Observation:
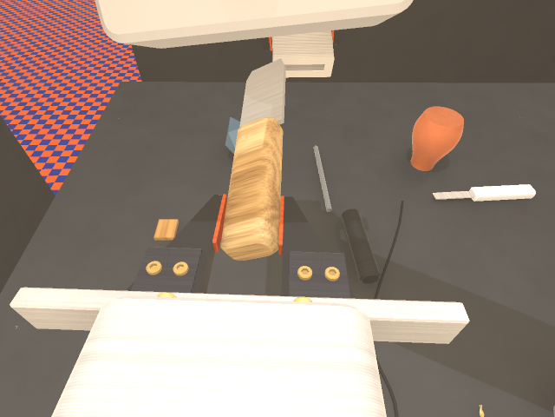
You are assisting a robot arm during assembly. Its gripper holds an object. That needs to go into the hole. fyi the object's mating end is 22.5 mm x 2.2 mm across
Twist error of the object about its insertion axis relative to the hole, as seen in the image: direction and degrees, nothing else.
counterclockwise 26°
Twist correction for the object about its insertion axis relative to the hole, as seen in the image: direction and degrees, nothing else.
clockwise 26°
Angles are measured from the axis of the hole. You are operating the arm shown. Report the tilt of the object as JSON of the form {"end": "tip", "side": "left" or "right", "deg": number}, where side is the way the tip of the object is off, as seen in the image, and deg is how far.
{"end": "tip", "side": "right", "deg": 2}
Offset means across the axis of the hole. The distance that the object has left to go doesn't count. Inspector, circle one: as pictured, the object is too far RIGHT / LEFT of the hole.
Left
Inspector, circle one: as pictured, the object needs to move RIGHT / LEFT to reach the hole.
Right
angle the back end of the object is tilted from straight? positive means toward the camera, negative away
+12°
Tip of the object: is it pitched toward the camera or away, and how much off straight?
Away, 12°
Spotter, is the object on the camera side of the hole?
Yes
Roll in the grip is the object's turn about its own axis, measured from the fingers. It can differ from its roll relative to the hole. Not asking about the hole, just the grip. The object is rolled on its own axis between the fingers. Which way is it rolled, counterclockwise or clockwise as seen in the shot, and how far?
Counterclockwise, 26°
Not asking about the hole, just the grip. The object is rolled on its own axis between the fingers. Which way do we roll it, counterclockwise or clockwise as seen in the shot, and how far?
Clockwise, 26°
